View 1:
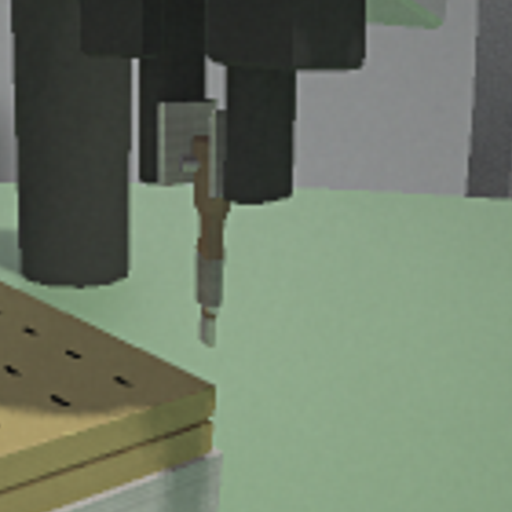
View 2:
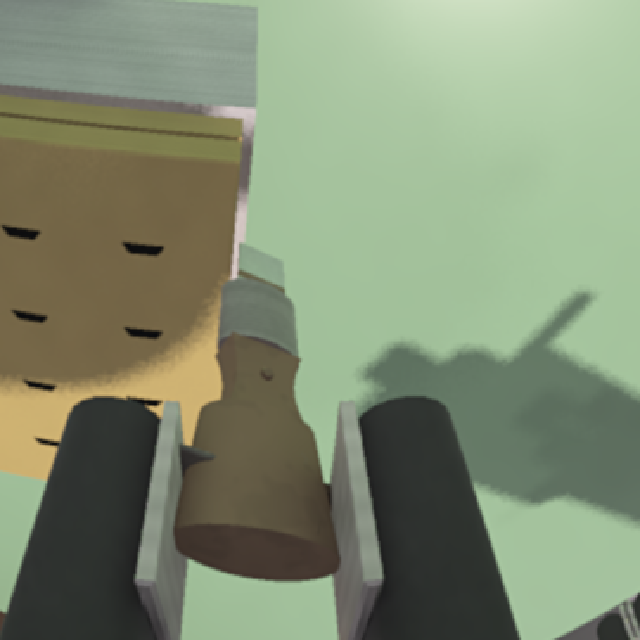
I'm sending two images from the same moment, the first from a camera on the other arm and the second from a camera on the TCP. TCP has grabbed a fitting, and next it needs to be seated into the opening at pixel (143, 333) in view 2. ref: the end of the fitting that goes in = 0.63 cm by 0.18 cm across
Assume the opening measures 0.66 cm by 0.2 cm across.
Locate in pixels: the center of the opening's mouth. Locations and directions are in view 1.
(58, 400)

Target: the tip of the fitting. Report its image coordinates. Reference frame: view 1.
(206, 342)

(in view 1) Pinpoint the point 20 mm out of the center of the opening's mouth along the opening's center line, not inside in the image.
(57, 311)

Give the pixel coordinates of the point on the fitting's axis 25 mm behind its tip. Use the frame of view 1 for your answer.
(211, 225)

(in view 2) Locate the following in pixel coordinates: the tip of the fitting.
(258, 256)

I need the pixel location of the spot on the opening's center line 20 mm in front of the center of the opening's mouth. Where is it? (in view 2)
(122, 422)

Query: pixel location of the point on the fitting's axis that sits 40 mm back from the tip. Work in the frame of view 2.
(258, 532)

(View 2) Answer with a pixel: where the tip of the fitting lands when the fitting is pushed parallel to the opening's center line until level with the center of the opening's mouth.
(258, 207)

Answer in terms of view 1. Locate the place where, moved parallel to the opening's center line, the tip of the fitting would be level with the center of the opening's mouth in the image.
(202, 397)

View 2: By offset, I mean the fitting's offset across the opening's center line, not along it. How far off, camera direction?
27.3 mm too close to the camera.

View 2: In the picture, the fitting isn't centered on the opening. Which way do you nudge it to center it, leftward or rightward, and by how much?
Leftward, 14.5 mm

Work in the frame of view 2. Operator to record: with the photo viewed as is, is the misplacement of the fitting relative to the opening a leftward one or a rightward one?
Rightward

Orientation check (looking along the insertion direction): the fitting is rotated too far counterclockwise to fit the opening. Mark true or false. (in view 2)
False

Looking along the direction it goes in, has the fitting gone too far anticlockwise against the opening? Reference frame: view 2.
No
